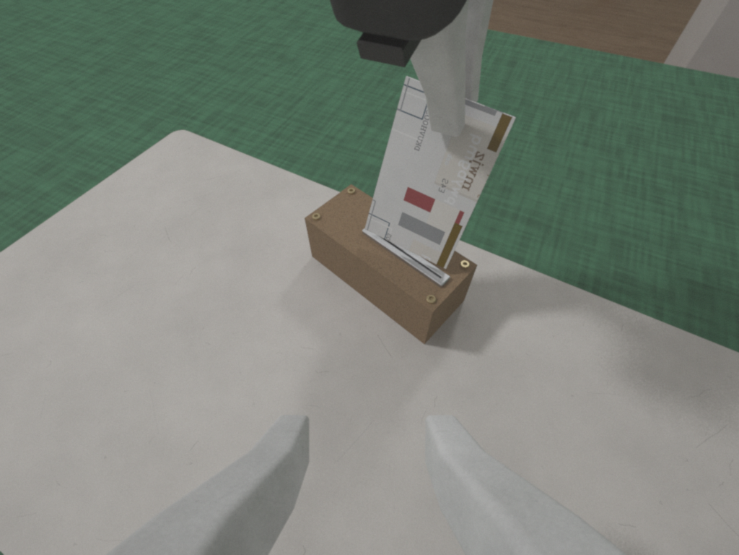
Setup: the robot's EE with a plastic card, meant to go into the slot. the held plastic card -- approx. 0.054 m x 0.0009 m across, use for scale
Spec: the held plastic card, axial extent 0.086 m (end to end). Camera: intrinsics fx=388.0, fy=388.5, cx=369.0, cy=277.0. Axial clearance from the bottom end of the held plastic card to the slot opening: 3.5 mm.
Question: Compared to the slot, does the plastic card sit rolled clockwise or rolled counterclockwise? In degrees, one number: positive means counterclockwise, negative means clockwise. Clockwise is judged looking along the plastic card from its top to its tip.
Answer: 13

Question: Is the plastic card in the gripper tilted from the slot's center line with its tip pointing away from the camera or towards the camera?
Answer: towards

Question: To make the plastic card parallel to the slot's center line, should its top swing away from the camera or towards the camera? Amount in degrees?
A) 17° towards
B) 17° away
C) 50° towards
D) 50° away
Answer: A

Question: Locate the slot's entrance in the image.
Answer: (404, 252)

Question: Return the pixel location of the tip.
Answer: (404, 248)

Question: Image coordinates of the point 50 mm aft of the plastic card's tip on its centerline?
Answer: (432, 169)

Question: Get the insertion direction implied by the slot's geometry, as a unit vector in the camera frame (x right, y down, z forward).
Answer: [0.00, 0.58, 0.82]

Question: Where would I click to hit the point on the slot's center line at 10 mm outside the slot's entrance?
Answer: (405, 241)

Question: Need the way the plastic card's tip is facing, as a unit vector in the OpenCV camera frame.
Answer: [-0.23, 0.75, 0.61]

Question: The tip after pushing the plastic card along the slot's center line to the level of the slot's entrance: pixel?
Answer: (404, 252)

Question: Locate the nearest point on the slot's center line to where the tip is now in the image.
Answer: (404, 248)

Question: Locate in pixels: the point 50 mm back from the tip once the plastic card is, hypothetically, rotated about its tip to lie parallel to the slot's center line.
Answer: (411, 182)

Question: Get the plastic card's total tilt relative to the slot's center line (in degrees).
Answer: 20°
